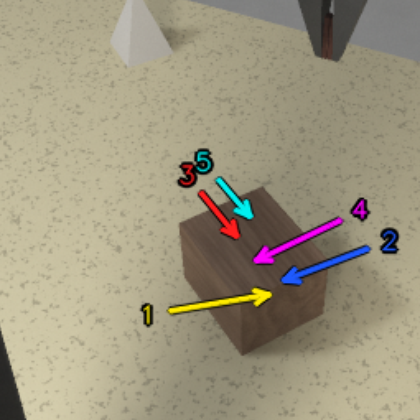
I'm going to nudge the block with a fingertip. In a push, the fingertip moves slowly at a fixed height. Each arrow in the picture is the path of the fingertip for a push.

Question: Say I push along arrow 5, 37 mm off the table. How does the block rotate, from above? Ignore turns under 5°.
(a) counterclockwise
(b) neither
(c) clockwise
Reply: c
